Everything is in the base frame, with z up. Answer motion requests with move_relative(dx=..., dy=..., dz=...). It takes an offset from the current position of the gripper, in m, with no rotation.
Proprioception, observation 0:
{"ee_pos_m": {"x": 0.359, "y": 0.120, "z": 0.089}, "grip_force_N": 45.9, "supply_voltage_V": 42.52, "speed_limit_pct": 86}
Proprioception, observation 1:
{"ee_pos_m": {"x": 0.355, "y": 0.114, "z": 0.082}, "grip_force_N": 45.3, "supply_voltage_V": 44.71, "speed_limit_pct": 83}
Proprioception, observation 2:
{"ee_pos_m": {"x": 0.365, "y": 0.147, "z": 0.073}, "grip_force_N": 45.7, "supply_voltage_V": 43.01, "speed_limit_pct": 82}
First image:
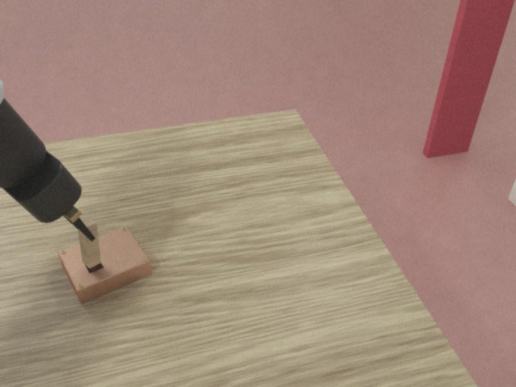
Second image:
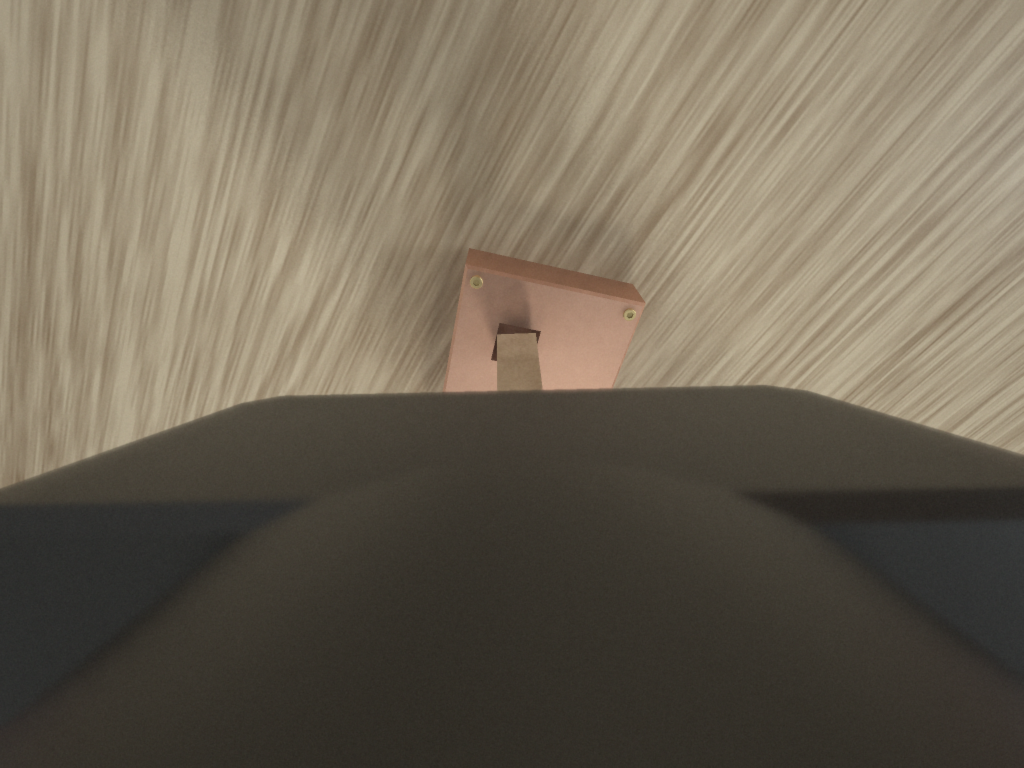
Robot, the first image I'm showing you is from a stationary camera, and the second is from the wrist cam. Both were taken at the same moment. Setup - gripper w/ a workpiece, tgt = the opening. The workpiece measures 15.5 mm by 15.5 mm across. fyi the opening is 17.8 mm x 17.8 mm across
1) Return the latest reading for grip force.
45.7 N
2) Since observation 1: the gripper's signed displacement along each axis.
{"x": 0.010, "y": 0.033, "z": -0.009}
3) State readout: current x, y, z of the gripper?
{"x": 0.365, "y": 0.147, "z": 0.073}
